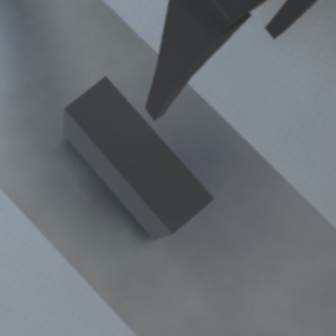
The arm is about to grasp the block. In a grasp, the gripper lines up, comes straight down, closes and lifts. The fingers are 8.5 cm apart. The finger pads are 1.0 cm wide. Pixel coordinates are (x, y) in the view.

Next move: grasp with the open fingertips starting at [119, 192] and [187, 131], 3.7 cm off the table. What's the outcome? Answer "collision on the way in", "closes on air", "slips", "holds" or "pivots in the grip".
holds
